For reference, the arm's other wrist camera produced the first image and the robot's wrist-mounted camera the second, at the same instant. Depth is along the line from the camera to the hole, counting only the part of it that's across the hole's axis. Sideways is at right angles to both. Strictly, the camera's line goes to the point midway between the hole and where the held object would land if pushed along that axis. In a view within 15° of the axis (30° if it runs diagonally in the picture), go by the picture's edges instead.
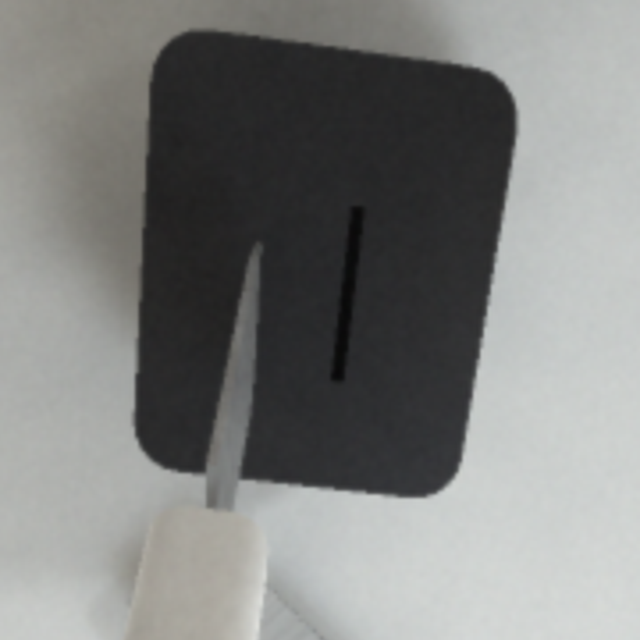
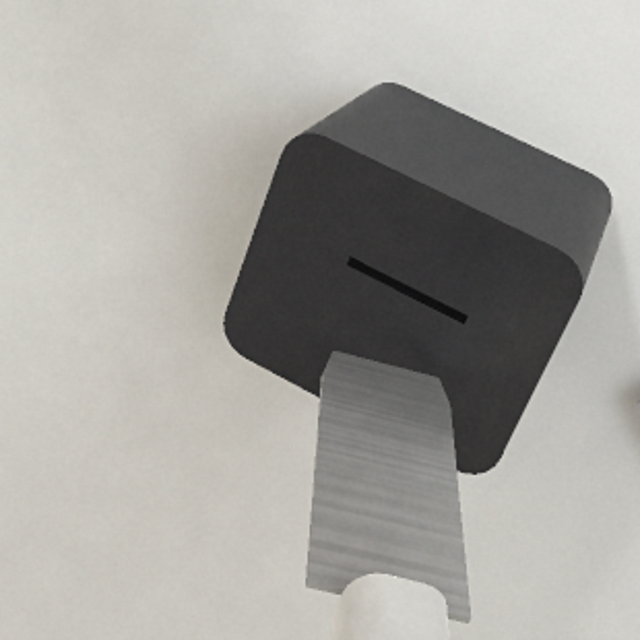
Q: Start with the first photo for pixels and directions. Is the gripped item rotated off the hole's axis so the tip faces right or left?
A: right
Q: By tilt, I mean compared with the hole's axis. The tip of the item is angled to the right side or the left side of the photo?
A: It is angled to the right side.
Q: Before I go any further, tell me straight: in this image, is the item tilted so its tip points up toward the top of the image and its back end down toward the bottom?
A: Yes
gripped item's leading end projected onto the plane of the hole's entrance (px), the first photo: (256, 304)
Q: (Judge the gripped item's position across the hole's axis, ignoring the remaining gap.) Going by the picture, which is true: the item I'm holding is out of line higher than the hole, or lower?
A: lower
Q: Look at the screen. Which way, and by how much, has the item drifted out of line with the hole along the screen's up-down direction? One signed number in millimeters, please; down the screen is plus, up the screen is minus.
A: +1 mm
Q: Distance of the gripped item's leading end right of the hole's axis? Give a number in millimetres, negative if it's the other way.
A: -14
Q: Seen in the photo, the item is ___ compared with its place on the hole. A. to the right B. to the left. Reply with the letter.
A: B
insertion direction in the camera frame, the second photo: [0.31, -0.25, 0.92]
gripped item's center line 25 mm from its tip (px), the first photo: (237, 404)
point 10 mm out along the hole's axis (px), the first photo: (349, 307)
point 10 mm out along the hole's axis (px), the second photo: (390, 310)
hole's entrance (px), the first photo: (347, 296)
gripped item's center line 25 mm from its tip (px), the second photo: (387, 453)
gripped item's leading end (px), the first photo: (255, 310)
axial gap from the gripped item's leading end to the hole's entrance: 6 mm
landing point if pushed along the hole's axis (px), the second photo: (394, 352)
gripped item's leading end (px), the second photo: (386, 365)
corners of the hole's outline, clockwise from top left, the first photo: (351, 205), (365, 207), (343, 382), (330, 381)
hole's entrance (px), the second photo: (406, 290)
